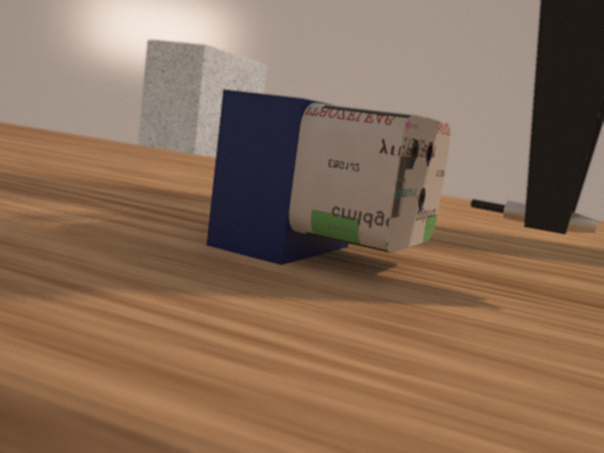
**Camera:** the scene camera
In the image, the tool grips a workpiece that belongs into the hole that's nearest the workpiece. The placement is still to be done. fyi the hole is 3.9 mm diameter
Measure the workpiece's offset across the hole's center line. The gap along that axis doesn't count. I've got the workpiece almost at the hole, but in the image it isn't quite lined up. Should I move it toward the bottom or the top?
bottom

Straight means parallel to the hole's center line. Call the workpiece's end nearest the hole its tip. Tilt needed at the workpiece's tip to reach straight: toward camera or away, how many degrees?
Toward, 2.8°

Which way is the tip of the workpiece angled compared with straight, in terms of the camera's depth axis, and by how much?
Away from the camera, 2.8°

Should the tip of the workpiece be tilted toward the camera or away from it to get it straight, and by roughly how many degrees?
Toward the camera, 2.8°
